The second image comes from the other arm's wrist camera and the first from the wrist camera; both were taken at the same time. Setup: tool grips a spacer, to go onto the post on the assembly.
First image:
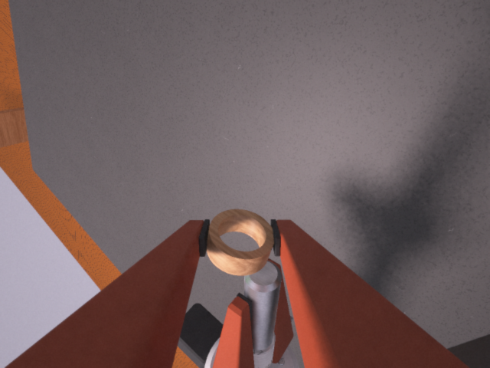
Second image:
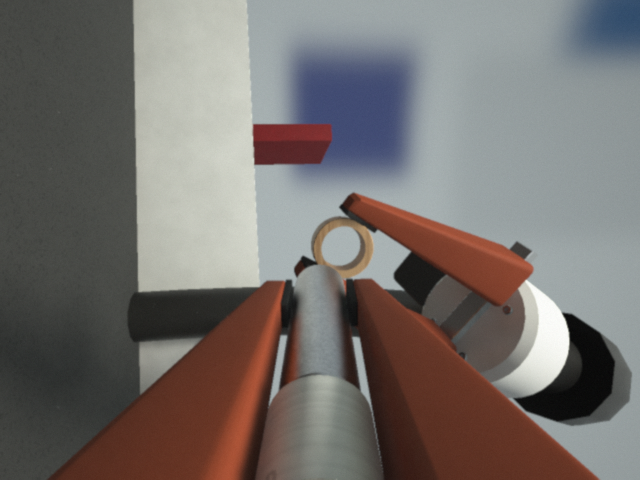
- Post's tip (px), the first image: (263, 272)
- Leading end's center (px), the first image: (237, 248)
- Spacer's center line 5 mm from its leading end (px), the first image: (240, 240)
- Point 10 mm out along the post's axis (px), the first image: (264, 258)
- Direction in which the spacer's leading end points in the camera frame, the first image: [-0.19, 0.78, 0.60]
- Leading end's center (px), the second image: (343, 248)
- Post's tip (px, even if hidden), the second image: (319, 285)
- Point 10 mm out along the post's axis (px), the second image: (319, 274)
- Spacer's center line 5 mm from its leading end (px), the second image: (341, 246)
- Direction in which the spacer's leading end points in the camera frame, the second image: [0.12, 0.14, -0.98]
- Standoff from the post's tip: 22 mm
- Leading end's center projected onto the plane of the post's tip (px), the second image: (347, 267)
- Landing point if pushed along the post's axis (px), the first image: (238, 280)

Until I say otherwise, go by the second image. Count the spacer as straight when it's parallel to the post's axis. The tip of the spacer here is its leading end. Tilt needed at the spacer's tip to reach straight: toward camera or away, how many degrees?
Away, 7.4°

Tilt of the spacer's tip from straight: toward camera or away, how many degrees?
Toward, 7.4°

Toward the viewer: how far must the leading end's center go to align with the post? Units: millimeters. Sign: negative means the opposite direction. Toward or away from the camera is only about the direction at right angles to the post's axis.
-6

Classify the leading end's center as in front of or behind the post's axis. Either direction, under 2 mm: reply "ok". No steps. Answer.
In front

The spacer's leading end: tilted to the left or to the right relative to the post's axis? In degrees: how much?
Right, 7.6°

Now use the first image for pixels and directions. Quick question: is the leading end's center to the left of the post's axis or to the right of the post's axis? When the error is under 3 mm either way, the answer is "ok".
Left

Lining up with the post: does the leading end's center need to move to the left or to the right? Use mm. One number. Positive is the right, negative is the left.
11
